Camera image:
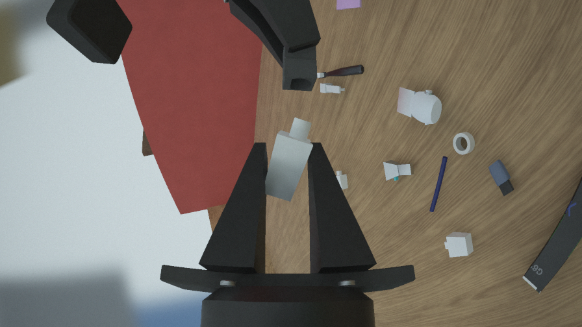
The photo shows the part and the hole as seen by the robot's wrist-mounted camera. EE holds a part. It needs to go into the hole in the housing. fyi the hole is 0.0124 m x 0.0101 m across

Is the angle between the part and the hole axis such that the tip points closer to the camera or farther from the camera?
closer
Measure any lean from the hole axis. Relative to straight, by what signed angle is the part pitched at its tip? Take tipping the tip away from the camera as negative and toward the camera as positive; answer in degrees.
+18°
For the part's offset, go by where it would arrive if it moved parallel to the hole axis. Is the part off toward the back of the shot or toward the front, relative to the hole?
Toward the back
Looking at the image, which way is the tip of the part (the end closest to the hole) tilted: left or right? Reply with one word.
right
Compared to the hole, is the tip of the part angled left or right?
Right.
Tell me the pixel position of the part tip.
(300, 119)
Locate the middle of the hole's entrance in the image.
(298, 84)
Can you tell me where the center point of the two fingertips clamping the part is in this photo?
(287, 151)
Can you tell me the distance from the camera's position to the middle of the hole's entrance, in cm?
12.0 cm
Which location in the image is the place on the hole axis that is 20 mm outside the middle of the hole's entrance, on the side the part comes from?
(298, 124)
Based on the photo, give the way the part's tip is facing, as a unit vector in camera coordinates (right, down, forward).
[0.30, -0.93, -0.19]
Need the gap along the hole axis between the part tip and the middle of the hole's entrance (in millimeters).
17 mm
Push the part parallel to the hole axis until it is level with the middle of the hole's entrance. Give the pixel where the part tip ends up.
(300, 86)
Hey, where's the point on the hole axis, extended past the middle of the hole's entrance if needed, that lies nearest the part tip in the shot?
(298, 117)
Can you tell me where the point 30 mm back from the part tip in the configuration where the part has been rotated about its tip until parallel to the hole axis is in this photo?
(300, 184)
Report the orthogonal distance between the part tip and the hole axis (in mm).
3 mm
